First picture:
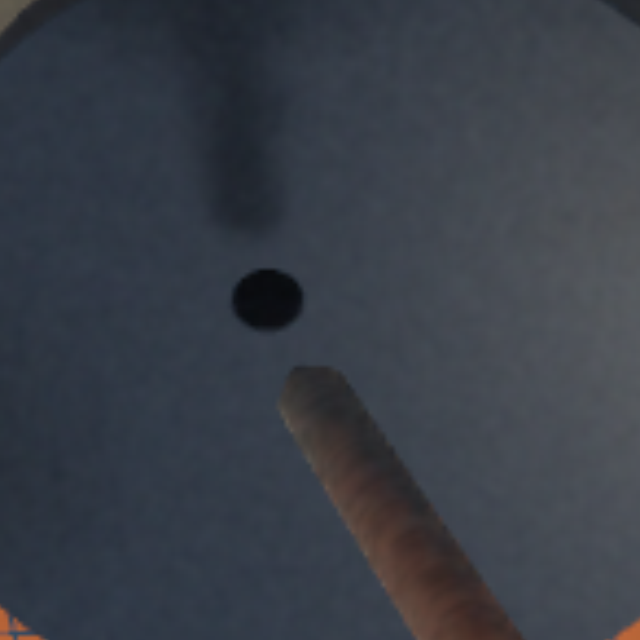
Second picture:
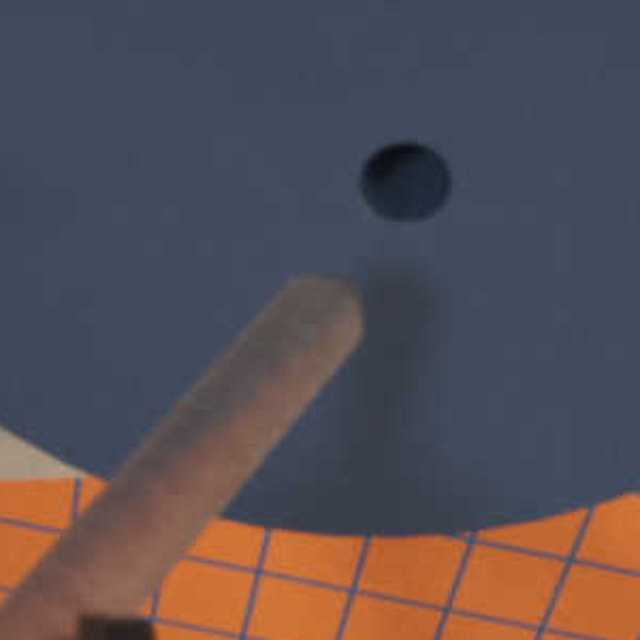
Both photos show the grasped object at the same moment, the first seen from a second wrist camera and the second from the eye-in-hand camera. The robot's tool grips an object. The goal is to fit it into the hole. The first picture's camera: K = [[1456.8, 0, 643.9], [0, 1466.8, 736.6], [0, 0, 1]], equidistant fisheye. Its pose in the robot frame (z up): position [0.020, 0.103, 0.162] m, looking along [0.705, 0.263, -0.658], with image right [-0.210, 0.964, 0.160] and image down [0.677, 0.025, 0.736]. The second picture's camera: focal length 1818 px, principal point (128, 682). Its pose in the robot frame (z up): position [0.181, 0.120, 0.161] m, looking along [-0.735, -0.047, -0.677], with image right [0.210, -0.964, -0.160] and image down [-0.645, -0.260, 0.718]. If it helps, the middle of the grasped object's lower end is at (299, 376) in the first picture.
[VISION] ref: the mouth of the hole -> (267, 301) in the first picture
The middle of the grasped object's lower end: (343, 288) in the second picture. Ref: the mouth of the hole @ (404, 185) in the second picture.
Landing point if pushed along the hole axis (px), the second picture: (358, 181)
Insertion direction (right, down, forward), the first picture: [-0.16, -0.74, 0.66]
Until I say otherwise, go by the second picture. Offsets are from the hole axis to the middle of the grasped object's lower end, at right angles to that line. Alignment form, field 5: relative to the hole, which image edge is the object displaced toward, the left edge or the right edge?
Left edge
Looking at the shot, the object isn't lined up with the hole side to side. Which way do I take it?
Right
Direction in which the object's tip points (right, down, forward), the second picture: [0.49, -0.62, 0.62]
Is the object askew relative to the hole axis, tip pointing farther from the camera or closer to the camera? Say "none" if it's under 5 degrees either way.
none
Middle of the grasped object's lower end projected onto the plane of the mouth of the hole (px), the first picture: (303, 296)
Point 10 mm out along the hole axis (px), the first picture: (263, 350)
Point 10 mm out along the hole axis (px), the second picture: (397, 252)
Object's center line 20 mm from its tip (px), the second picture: (227, 424)
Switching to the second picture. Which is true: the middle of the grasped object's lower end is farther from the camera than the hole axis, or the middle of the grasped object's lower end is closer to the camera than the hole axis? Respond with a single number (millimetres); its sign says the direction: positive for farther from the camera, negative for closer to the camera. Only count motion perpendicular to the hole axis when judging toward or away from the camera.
0
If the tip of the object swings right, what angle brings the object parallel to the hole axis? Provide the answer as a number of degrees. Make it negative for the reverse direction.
-20
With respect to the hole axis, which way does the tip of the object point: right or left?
Right
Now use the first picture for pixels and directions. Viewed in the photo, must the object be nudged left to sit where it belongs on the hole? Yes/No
Yes
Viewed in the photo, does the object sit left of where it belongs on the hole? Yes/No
No
